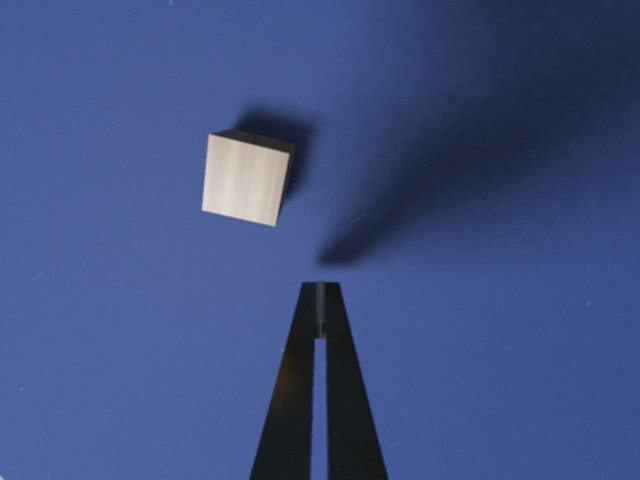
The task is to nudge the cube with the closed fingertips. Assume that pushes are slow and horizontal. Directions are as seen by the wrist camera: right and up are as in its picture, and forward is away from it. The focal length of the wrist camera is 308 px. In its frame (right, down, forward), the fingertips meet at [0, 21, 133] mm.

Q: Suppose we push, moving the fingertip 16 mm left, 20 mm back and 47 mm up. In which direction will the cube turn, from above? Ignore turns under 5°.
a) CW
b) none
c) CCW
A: c

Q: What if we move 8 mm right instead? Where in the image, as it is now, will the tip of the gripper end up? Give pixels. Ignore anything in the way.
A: [339, 287]

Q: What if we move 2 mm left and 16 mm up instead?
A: [316, 250]
